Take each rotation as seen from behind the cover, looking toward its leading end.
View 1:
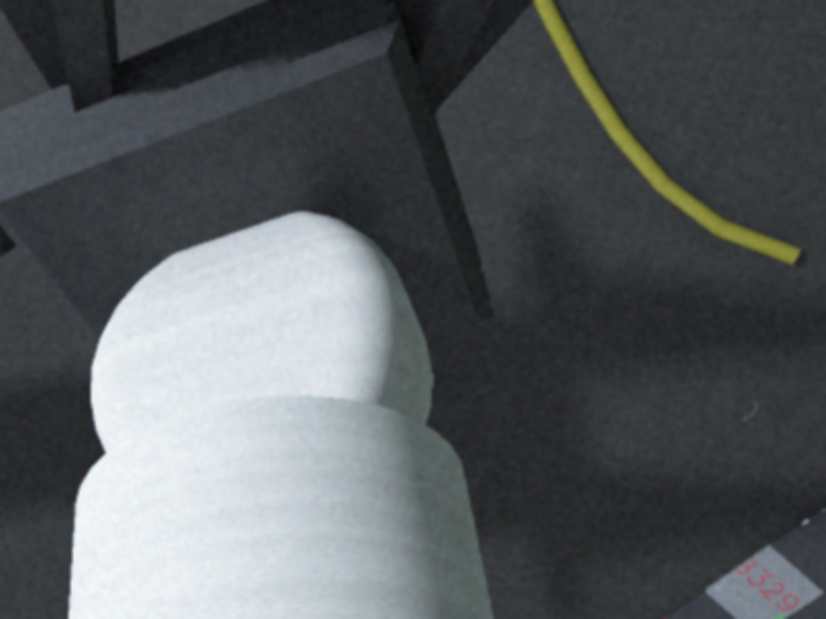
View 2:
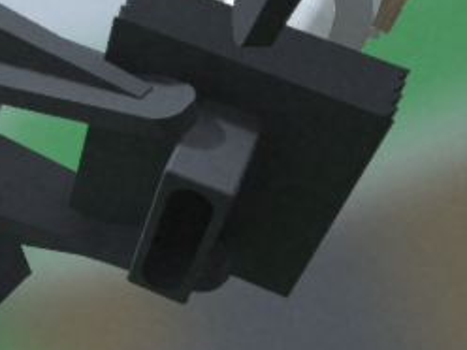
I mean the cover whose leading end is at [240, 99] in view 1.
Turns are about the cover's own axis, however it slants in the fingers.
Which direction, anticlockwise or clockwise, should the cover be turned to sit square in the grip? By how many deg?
Clockwise, 25 deg
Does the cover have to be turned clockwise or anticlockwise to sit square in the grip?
Clockwise
